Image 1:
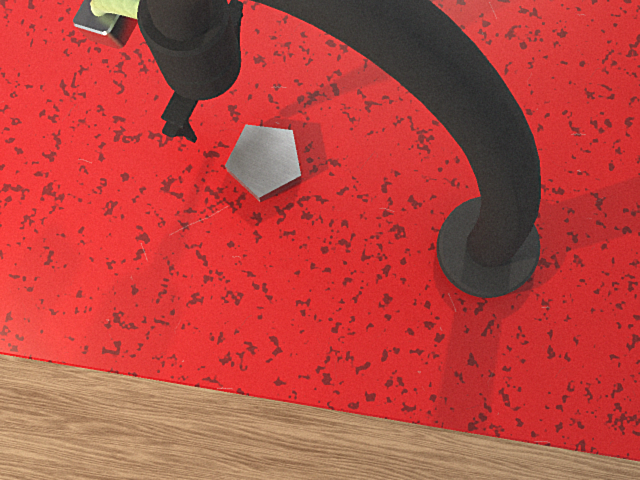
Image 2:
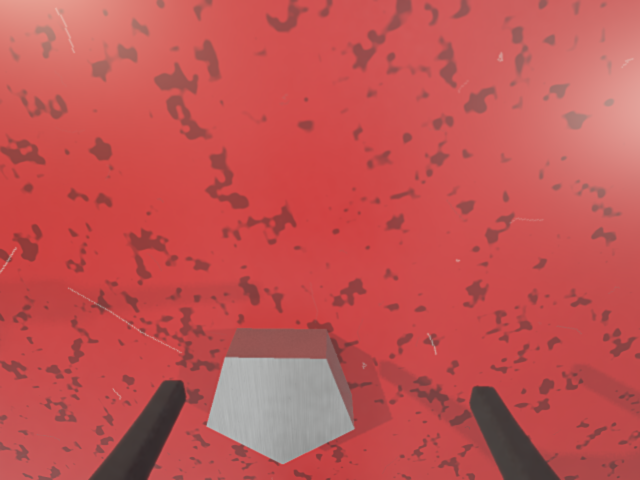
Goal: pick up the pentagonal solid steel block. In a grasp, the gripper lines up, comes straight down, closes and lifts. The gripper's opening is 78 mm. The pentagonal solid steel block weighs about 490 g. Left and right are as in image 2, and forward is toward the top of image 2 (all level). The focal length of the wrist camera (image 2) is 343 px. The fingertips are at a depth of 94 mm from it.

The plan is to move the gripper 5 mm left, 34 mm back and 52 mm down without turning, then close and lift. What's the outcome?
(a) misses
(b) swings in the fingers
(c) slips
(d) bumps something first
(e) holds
d

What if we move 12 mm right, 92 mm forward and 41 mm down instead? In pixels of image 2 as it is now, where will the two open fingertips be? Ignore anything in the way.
(233, 33) and (510, 32)

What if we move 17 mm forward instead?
(175, 338) and (482, 343)

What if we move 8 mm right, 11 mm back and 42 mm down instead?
(251, 329) and (446, 332)

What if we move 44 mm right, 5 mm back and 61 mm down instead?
(338, 292) and (517, 294)

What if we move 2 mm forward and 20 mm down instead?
(208, 336) and (447, 340)
